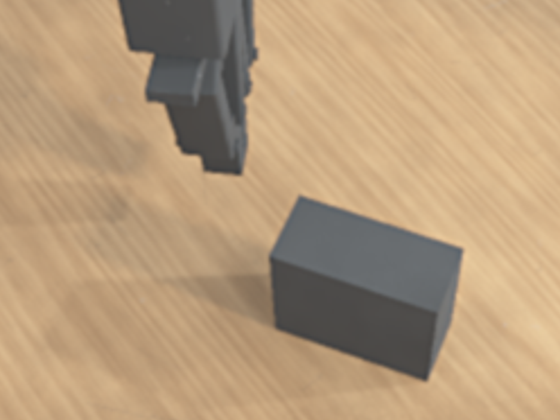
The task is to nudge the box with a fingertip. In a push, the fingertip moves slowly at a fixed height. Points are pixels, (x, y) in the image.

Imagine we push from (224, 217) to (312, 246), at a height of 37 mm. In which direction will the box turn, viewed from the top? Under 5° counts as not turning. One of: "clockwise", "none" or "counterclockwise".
none
